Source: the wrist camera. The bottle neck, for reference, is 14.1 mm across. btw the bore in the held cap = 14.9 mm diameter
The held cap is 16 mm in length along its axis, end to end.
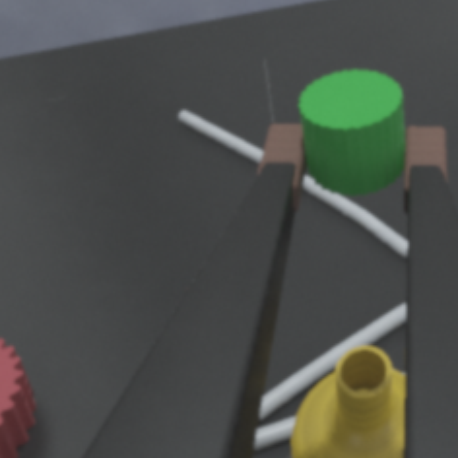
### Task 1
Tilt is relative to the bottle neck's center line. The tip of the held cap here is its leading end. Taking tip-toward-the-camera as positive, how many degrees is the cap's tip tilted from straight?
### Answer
4 degrees

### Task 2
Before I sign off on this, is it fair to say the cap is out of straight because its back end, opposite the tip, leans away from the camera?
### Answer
Yes

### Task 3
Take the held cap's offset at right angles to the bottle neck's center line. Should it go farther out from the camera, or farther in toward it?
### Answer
Farther in toward the camera, 1 mm.

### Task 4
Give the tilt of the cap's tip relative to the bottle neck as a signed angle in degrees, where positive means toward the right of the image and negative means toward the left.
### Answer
+4°

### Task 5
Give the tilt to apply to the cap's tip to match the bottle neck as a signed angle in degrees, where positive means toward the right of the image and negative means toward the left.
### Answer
-4°
